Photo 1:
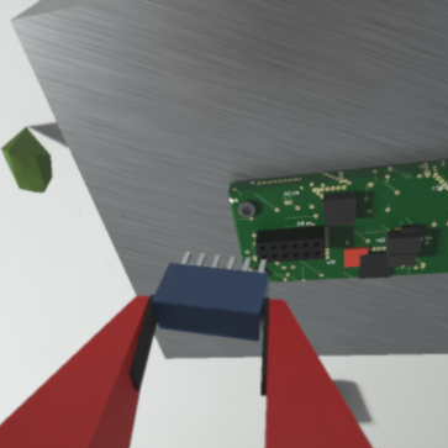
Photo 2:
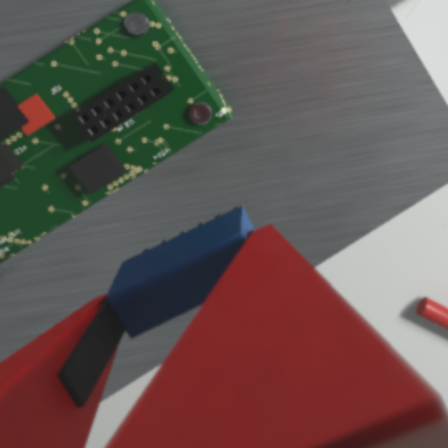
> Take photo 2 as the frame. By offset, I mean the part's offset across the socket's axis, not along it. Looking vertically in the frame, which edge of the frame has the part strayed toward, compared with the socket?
The bottom edge
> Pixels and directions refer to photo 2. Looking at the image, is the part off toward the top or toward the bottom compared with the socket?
It's off toward the bottom of the image.
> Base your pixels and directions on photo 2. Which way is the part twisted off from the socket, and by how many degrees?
Clockwise, 9°
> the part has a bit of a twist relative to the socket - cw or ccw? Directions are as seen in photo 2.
cw
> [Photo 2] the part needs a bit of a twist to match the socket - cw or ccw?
ccw
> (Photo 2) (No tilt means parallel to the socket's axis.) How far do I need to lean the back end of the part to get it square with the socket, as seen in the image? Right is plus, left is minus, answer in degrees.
-4°
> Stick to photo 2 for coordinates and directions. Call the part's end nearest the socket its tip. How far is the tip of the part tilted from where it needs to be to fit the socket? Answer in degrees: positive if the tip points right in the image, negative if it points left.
-4°
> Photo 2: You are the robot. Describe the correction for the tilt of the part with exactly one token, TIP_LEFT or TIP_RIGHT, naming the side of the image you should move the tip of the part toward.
TIP_RIGHT
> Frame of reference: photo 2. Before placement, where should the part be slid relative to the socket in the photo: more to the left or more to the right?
It should be slid more to the left.
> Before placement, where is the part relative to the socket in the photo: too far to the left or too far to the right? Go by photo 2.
It's too far to the right.
